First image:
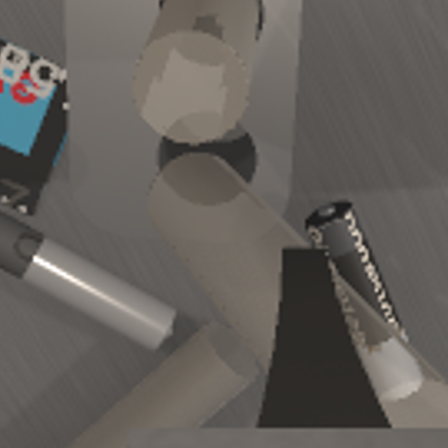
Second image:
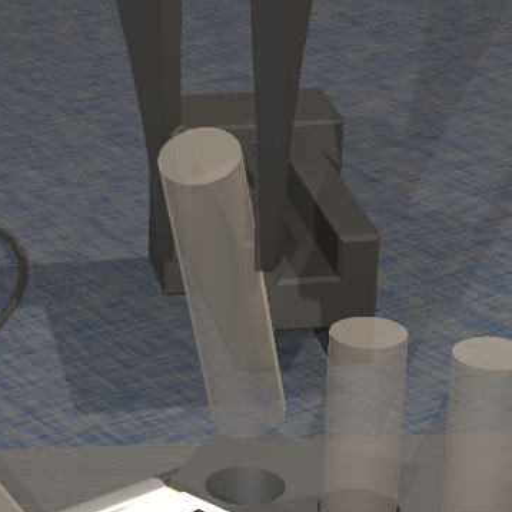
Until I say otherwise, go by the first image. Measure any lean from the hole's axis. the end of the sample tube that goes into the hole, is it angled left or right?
left
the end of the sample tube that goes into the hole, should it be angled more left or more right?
right
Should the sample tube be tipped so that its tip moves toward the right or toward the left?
Its tip should move toward the right.
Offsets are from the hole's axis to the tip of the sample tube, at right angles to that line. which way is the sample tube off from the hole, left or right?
left
